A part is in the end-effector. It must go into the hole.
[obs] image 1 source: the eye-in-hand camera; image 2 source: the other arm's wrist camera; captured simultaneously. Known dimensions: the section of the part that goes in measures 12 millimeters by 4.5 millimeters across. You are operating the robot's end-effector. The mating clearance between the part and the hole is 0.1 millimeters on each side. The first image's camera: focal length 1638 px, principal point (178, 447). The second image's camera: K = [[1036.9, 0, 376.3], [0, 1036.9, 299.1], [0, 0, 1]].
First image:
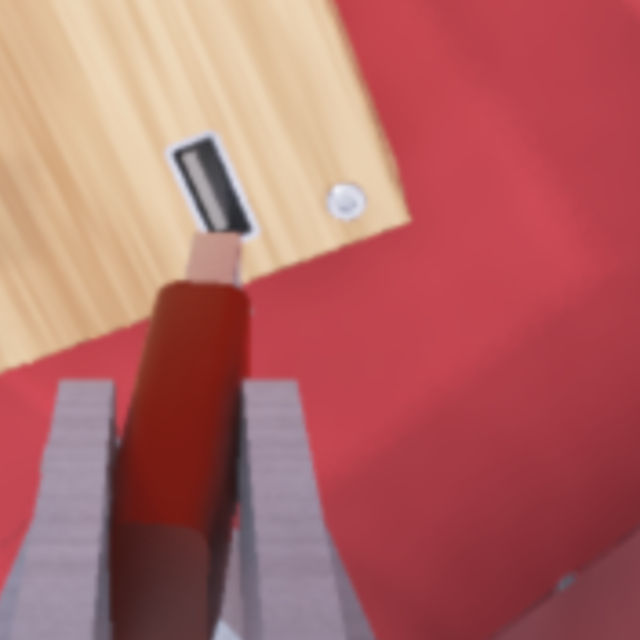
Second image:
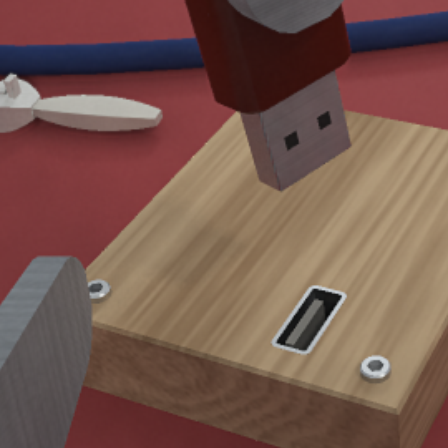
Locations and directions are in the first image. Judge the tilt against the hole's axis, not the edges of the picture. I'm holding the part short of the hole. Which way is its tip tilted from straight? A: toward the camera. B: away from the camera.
A

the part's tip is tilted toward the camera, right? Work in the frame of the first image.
yes

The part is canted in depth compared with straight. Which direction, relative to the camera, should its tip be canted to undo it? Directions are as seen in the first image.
Away from the camera

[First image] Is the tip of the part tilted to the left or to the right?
The tip is tilted to the right.

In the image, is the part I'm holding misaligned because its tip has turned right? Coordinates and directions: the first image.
Yes

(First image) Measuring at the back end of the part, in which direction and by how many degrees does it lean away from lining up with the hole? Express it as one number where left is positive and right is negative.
+7°

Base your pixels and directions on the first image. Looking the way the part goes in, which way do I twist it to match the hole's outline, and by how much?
Counterclockwise, 23°

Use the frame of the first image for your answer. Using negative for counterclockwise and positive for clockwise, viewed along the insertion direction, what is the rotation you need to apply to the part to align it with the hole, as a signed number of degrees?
-23°

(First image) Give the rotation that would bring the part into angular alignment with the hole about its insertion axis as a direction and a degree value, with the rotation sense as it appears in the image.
anticlockwise 23 deg

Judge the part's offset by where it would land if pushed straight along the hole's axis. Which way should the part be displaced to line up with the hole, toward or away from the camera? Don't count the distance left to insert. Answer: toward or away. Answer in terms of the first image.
away
